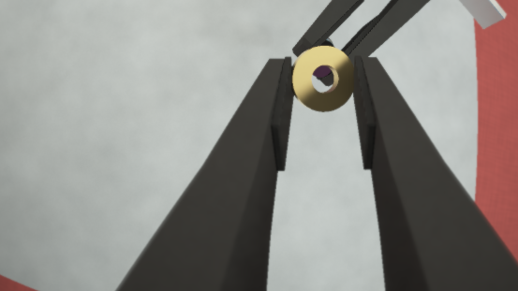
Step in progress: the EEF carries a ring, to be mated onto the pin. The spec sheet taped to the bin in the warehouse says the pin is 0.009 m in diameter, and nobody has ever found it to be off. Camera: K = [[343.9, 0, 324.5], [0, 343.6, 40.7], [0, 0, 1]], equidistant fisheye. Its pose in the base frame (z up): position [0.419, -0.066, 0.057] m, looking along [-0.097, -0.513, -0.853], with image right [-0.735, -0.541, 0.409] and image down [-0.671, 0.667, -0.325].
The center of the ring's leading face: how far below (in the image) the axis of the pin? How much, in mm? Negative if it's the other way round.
4.0
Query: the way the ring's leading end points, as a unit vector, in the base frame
[0.09, -0.26, -0.96]
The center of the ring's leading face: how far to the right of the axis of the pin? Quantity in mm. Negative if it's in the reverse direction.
0.5
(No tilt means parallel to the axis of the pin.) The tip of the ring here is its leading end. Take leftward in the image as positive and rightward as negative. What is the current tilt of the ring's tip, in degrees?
19°
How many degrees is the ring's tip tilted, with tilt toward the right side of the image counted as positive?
-19°
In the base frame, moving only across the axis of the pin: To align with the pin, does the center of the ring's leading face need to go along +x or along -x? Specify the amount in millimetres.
+x, 3.1 mm
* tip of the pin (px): (319, 65)
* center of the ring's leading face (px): (321, 78)
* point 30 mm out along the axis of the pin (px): (318, 77)
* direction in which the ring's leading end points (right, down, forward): [-0.32, 0.08, 0.94]
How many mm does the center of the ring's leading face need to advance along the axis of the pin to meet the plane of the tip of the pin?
Hard to tell when looking along the axis: probably 0 to 11 mm. A look from the side would help.
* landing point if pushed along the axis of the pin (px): (321, 76)
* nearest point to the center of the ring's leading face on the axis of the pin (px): (319, 67)
